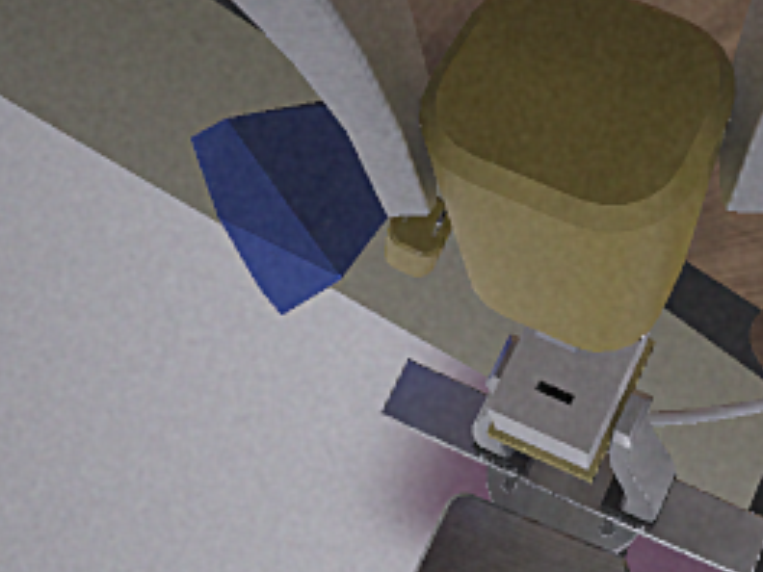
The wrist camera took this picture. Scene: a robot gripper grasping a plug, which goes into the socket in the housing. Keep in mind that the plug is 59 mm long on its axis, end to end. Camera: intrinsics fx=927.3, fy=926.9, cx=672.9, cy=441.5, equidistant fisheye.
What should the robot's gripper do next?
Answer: Move the plug 1.5 mm to the left. Then slide it straight in.
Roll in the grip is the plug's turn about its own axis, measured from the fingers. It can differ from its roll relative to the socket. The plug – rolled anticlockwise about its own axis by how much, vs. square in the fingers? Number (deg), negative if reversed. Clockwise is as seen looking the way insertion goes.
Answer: -26
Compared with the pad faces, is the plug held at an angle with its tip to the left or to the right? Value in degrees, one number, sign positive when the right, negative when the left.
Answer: 0
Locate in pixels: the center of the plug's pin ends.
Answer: (578, 301)
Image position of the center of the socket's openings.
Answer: (570, 360)
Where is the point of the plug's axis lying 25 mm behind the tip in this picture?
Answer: (578, 234)
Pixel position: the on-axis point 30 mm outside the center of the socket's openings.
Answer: (567, 308)
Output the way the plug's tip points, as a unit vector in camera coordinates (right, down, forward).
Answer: [-0.10, 0.17, 0.98]
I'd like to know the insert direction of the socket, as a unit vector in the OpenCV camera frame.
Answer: [-0.10, 0.17, 0.98]
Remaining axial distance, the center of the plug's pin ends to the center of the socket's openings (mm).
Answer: Hard to tell from nearly end-on: roughly 21 to 39 mm. A side view would help.
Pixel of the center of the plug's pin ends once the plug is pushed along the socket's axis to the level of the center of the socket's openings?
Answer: (578, 358)
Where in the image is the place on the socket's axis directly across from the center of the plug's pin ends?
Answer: (567, 303)
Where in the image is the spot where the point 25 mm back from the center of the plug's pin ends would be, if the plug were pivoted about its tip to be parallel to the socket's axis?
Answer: (577, 234)
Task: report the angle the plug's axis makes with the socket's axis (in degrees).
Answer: 0
